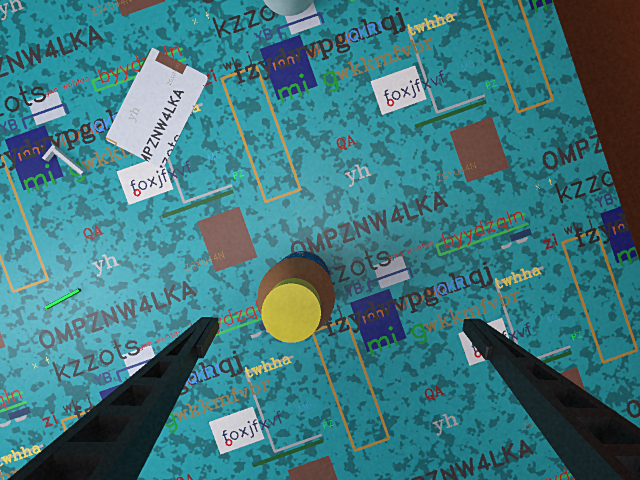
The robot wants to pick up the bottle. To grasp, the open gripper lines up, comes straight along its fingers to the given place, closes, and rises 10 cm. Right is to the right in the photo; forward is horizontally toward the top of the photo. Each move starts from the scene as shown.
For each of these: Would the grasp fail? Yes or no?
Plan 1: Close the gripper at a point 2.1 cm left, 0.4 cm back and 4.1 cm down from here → No
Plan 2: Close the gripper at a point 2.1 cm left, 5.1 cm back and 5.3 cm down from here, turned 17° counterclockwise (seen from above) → Yes
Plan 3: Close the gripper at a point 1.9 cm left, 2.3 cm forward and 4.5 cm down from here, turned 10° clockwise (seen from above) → Yes
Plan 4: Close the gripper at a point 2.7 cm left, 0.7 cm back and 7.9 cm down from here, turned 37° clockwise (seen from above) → No
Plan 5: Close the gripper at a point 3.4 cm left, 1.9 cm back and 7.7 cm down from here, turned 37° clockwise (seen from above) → Yes
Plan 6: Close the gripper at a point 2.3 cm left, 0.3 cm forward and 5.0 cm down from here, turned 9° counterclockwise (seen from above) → No
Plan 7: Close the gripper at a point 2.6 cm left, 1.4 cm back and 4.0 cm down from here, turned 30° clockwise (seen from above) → Yes
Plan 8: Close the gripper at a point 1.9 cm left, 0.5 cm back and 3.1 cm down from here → No
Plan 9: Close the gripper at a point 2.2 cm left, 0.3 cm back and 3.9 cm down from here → No
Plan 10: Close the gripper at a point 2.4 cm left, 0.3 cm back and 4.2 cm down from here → No
